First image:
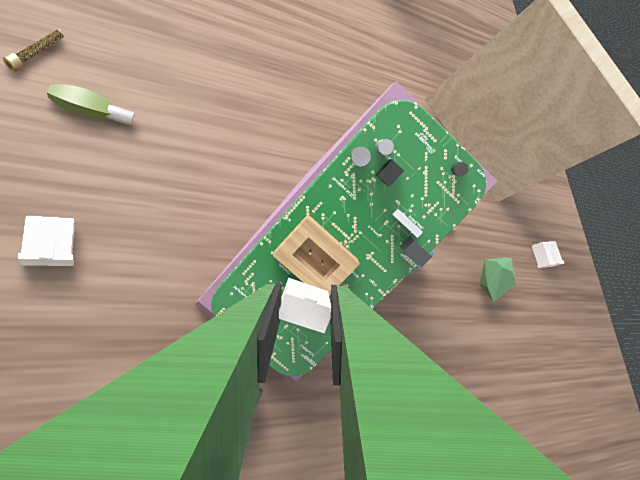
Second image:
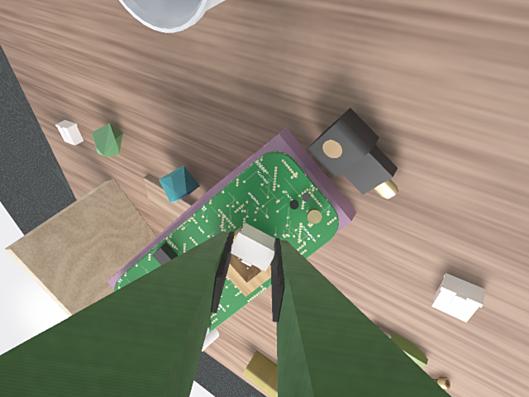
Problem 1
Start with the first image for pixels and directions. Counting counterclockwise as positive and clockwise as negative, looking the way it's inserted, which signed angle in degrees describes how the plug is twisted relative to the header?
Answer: 22°
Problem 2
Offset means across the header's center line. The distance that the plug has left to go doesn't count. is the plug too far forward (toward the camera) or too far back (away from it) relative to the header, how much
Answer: too far back, 13.2 mm
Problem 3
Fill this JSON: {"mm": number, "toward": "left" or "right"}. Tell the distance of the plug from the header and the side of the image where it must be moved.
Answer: {"mm": 3.8, "toward": "right"}
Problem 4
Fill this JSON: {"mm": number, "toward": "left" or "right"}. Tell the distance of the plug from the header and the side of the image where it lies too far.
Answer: {"mm": 3.8, "toward": "left"}
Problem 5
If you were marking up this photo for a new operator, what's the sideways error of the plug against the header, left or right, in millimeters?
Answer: Left, 3.8 mm
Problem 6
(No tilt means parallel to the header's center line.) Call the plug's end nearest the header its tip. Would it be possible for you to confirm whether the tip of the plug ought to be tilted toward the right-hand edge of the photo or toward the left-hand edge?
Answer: It ought to be tilted toward the right-hand edge.
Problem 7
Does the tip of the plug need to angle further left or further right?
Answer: Further right
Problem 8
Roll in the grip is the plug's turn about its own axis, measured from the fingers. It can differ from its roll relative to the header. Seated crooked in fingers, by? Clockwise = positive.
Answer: +19°
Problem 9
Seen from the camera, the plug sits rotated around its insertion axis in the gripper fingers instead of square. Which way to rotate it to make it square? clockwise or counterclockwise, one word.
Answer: counterclockwise
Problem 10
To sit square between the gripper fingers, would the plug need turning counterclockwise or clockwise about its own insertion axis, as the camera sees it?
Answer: Counterclockwise
